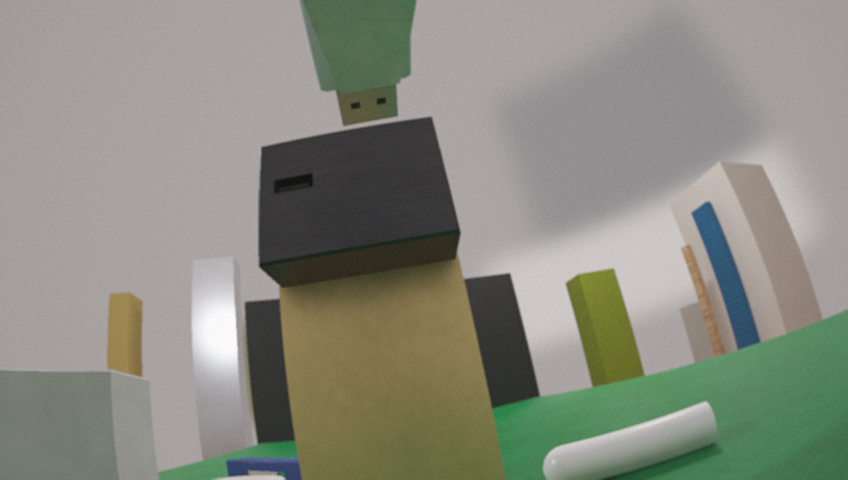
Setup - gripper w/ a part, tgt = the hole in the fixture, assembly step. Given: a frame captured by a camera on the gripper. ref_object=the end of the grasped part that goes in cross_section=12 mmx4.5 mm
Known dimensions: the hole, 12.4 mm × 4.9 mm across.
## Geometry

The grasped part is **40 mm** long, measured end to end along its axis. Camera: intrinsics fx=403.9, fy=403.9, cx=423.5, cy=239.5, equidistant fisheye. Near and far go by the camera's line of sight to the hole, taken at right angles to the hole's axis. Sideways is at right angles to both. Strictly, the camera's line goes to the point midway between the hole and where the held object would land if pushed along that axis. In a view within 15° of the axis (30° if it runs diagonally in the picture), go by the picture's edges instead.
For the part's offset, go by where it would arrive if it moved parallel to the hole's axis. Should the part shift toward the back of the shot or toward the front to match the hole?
Toward the back
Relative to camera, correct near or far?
Far
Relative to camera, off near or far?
Near
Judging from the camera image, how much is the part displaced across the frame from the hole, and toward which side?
24.0 mm toward the right
